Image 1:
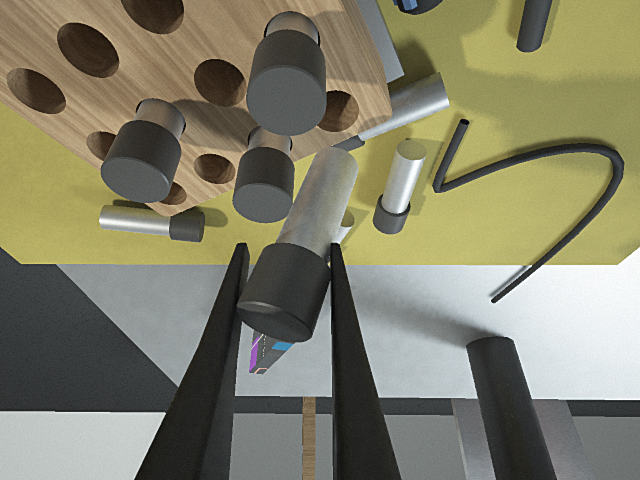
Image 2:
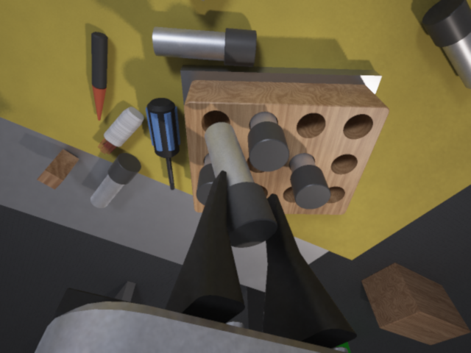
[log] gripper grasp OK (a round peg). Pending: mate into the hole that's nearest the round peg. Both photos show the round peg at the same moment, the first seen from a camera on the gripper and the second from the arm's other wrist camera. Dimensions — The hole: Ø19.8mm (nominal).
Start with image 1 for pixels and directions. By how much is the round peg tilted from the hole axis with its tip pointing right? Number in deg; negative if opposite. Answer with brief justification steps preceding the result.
Tip at [335, 165]
50 mm back along its center line: [293, 271]
If it were straight, that would be at [339, 278]
The difference has a component of 45.8 px left
At about 3.23 px/mm, that's 45.8 / 3.23 = 14.2 mm
Its rear end leans asin(14.2 / 50) = 16° that way, so its tip points right
So: 16
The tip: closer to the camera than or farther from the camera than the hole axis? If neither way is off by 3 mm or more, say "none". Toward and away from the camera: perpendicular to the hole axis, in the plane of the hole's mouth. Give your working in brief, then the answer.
Image 1: tip at [335, 165], hole at [334, 112]
Image 2: tip at [219, 134], hole at [215, 123]
Let g be the gap along the axis, d the offset away from image 1's camera, and s the offset to the right in image 1
s ≈ -0.4 mm
In image 1 it looks 19.7 mm out along the axis: 0.57 g + 0.82 d = 19.7
In image 2 it looks 6.0 mm out along the axis: 0.49 g - 0.82 d - 0.29 s = 6.0
Solving: g = 24.1 mm, d = 7.2 mm
So: Farther
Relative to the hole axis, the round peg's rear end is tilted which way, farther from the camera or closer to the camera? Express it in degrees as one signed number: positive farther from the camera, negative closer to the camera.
-2
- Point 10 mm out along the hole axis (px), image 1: [335, 127]
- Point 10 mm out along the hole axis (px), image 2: [215, 131]
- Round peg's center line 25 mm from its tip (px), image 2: [229, 164]
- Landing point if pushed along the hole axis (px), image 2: [221, 115]
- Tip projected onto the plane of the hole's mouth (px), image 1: [334, 126]
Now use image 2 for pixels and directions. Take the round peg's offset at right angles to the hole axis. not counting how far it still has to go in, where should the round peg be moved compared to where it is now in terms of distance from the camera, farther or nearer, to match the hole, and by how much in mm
farther, 6.5 mm
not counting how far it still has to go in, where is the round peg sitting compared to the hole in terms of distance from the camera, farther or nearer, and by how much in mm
nearer, 6.5 mm
